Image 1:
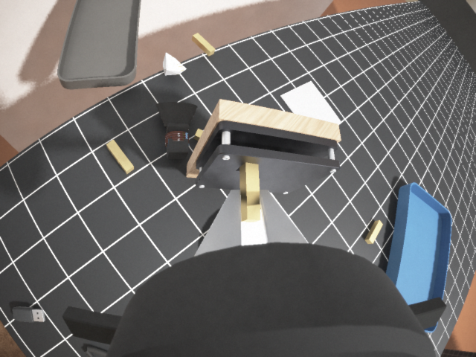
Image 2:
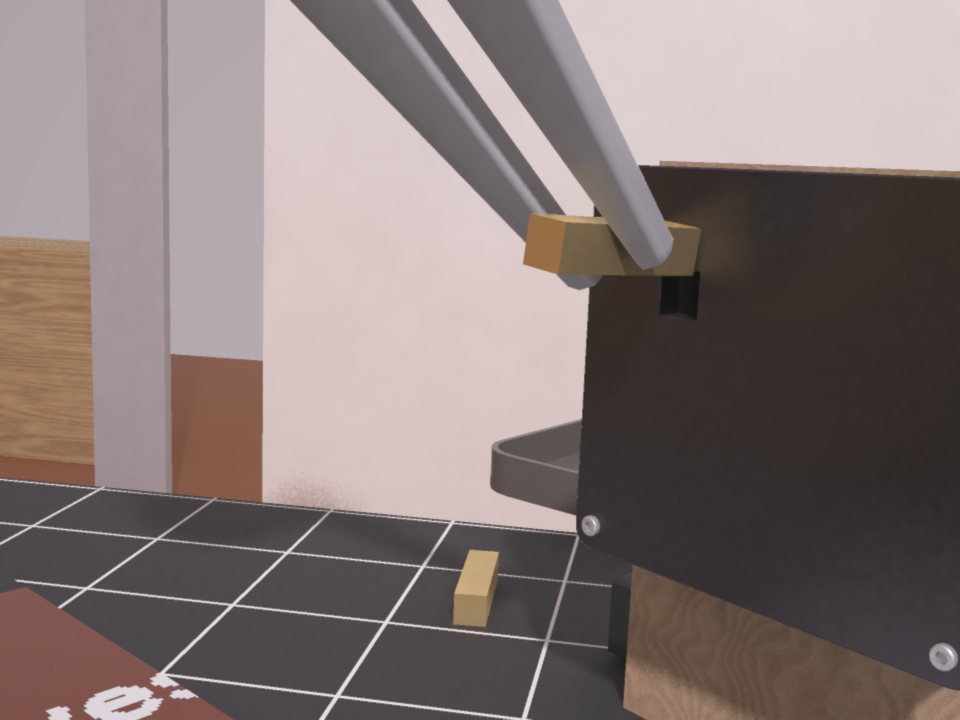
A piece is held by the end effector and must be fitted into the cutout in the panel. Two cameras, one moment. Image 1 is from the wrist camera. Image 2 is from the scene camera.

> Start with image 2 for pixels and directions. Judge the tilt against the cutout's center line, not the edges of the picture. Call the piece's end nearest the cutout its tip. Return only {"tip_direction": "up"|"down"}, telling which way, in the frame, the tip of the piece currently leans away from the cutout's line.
{"tip_direction": "down"}
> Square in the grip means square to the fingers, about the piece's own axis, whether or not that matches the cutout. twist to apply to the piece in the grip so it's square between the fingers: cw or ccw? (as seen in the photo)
ccw
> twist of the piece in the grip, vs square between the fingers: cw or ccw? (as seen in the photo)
cw
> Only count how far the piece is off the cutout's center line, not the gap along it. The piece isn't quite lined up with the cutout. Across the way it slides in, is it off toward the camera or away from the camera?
toward
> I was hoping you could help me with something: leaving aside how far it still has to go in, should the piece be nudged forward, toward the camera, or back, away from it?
back
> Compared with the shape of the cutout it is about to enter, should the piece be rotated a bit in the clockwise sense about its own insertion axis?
No
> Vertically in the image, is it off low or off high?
High
